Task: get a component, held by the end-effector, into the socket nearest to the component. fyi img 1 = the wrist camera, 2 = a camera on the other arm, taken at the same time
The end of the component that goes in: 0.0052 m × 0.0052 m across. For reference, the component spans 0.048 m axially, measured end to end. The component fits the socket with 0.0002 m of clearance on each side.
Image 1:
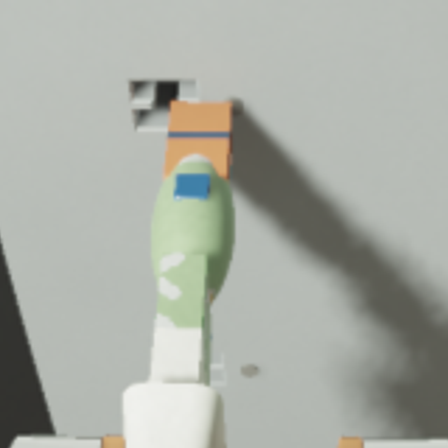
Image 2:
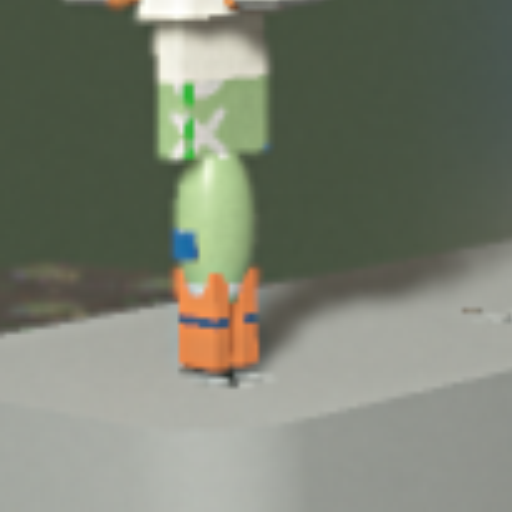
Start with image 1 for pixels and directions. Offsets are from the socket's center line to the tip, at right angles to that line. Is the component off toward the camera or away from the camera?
away from the camera

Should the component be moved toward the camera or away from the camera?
toward the camera

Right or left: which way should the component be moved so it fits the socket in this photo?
left

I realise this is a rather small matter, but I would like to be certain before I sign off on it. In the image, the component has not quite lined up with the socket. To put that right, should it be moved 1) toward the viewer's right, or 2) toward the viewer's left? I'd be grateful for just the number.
2
